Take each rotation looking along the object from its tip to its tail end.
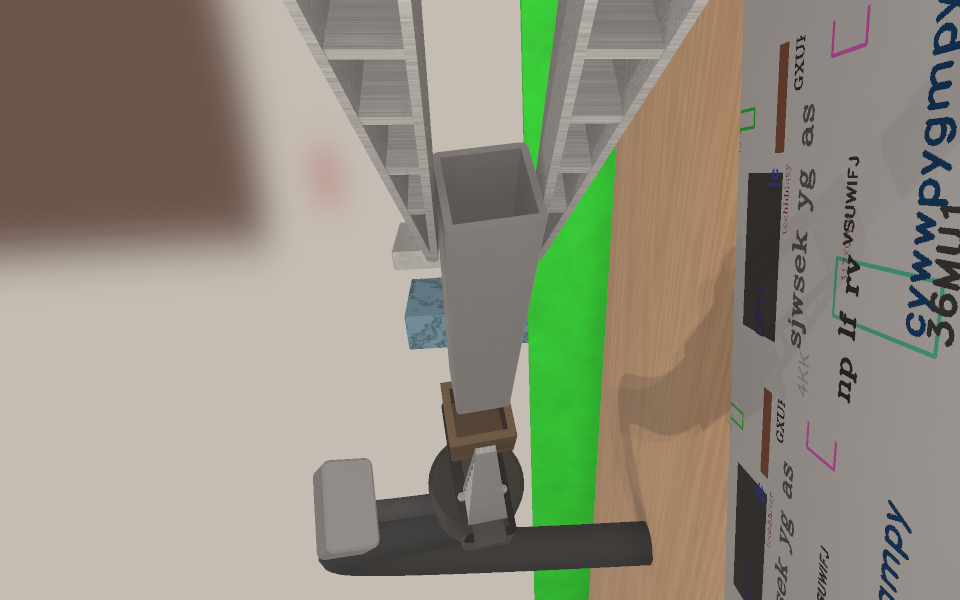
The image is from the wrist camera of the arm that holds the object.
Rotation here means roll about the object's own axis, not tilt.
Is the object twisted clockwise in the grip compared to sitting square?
Yes
